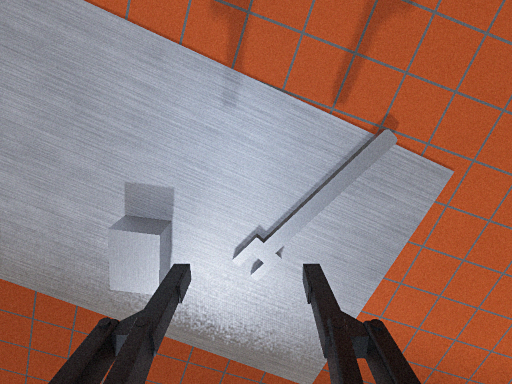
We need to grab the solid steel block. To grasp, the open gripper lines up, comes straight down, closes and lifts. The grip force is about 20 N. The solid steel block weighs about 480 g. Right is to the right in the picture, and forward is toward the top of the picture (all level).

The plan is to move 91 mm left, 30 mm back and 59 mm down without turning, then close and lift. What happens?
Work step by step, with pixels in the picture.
Open fingertips: (101, 260) and (178, 260)
Their height above the table: 22 mm
Way in: clear.
The fingers overlap it by 6 mm from their tips.
Width at the pads: 41 mm
Once gripped, the pads press on it about 5° from head-on.
Weight: about 480 g
Center of mass: (141, 254), 1 mm horizontally from the middle of where it's gripped
The pads can hold that.
Answer: It's held firmly, and lifts cleanly.
